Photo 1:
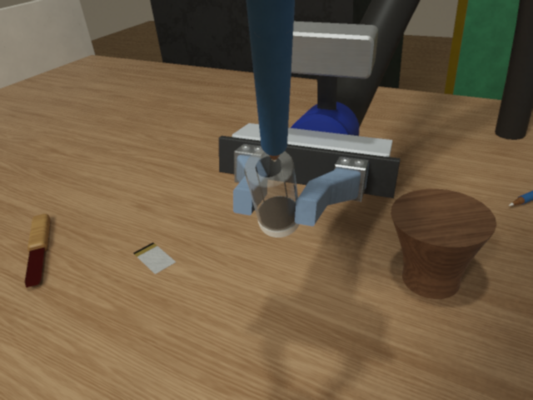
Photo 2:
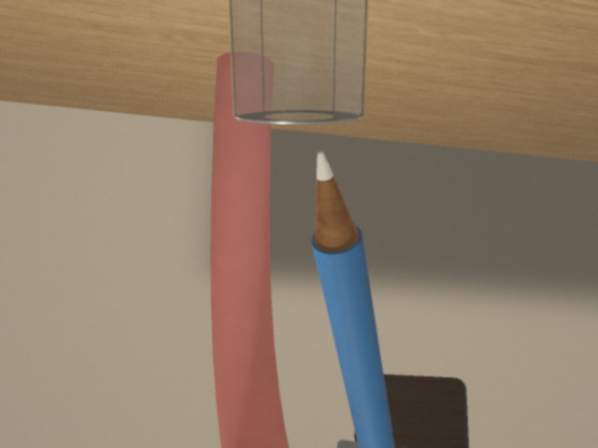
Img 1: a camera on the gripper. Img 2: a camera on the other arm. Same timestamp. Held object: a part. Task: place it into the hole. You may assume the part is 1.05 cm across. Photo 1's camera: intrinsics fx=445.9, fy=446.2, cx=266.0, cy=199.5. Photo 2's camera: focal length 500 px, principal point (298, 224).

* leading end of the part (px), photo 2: (320, 153)
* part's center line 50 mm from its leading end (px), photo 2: (355, 335)
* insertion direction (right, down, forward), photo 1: [0.13, 0.56, 0.81]
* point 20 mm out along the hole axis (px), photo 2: (299, 224)
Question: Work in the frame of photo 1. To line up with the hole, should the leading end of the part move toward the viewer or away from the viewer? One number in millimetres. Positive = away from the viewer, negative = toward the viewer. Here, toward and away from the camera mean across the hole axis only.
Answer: 2.8
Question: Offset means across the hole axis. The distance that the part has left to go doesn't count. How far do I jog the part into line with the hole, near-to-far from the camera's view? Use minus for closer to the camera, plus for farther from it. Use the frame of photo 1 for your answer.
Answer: +2.8 mm
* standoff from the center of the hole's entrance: 6.7 mm
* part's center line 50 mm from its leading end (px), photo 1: (273, 108)
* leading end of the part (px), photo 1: (274, 160)
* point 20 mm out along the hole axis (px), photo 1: (262, 136)
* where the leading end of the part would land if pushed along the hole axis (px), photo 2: (320, 115)
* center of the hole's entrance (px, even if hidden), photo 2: (298, 116)
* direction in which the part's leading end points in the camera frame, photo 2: [-0.19, -0.79, -0.58]
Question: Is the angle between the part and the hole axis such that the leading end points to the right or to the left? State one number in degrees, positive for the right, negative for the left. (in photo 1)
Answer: -3
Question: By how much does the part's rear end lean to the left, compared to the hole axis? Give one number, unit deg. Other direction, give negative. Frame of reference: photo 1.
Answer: -3
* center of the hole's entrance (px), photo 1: (268, 166)
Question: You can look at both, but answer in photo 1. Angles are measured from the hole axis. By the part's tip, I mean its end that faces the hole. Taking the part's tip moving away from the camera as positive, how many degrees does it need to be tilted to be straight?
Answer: -21°
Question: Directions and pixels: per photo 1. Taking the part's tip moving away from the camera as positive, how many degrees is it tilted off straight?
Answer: 21°
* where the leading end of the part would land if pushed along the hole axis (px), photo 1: (276, 170)
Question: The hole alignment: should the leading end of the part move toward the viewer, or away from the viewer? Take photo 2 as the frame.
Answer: toward
